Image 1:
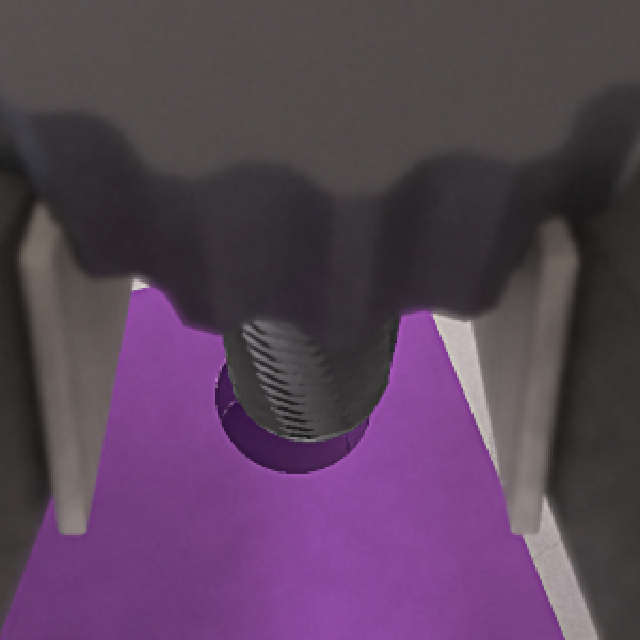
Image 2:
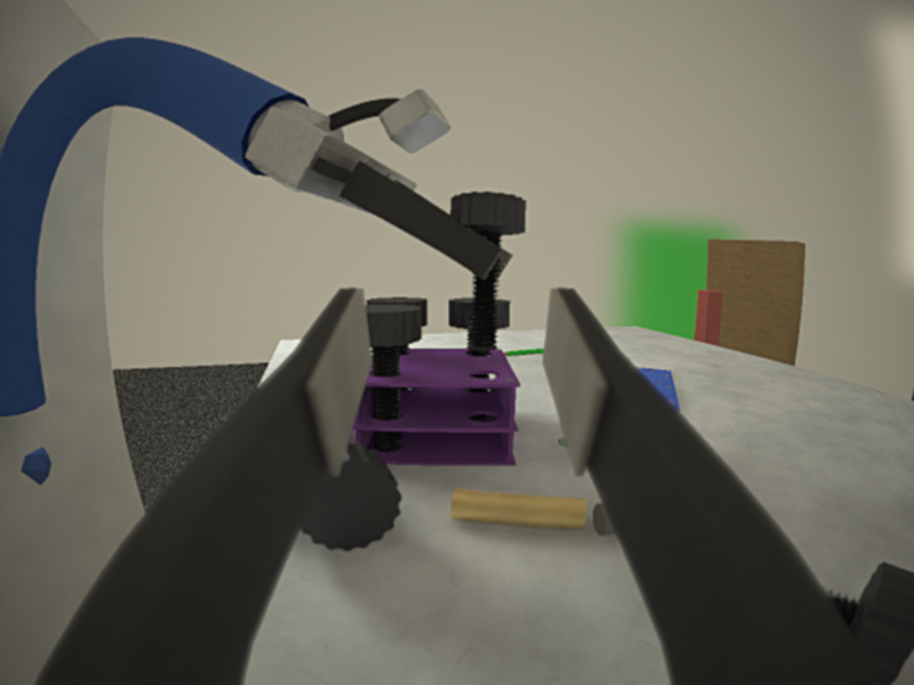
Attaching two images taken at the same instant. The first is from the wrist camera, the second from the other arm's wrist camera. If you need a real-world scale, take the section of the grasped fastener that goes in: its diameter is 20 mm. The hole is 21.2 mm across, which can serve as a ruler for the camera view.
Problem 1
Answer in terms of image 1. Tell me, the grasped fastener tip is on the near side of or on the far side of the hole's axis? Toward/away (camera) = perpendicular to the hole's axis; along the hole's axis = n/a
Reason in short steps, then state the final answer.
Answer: Image 1: leading end at [309, 364], hole at [294, 393]
Image 2: leading end at [482, 348], hole at [484, 374]
Let g be the gap along the axis, d the offset away from image 1's camera, and s the offset to the right in image 1
s ≈ 0.9 mm
In image 1 it looks 3.8 mm out along the axis: 0.3 g + 0.95 d - 0.01 s = 3.8
In image 2 it looks 16.7 mm out along the axis: 0.97 g - 0.12 d - 0.23 s = 16.7
Solving: g = 17.3 mm, d = -1.4 mm
So: Near side
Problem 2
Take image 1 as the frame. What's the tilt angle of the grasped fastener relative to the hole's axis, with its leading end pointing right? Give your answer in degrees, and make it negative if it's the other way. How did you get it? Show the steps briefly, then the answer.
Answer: Leading end at [309, 364]
50 mm back along its center line: [313, 176]
If it were straight, that would be at [358, 179]
The difference has a component of 44.1 px left
At about 11.73 px/mm, that's 44.1 / 11.73 = 3.8 mm
Its upper end leans asin(3.8 / 50) = 4° that way, so its leading end points right
So: 4
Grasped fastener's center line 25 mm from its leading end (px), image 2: [484, 309]
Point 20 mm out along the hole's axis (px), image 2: [485, 344]
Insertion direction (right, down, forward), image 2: [-0.01, 0.98, 0.18]
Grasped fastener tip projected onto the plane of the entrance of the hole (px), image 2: [481, 374]
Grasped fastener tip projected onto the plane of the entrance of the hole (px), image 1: [298, 405]
